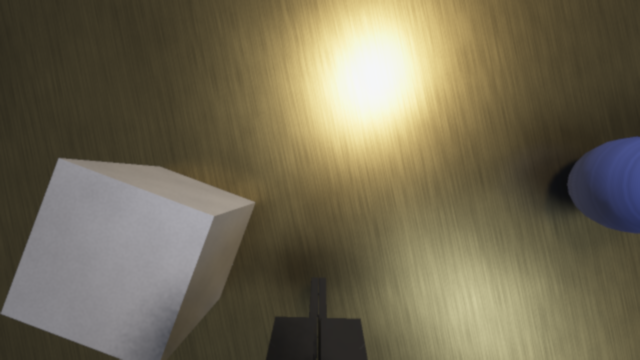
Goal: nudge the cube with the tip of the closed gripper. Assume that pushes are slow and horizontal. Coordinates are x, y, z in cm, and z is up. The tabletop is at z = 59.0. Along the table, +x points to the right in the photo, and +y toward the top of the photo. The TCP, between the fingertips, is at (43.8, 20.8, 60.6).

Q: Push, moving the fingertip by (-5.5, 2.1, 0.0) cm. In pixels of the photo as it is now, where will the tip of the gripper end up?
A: (196, 249)

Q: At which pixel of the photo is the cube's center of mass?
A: (158, 244)

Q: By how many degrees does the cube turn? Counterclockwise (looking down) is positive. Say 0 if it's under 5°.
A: 0

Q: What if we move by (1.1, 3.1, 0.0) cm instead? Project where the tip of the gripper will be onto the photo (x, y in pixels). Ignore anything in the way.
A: (342, 228)

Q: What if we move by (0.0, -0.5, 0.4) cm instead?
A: (318, 311)

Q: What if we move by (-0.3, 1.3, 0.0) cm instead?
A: (310, 267)

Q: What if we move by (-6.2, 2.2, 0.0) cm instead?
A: (179, 248)

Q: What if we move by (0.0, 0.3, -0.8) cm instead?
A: (318, 283)
